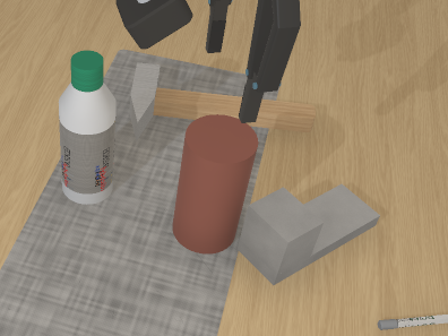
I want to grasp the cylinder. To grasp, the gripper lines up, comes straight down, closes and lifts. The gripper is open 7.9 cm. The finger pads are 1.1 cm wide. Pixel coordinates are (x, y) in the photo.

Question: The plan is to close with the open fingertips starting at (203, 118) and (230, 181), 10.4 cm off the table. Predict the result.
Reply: It's held firmly, and lifts cleanly.
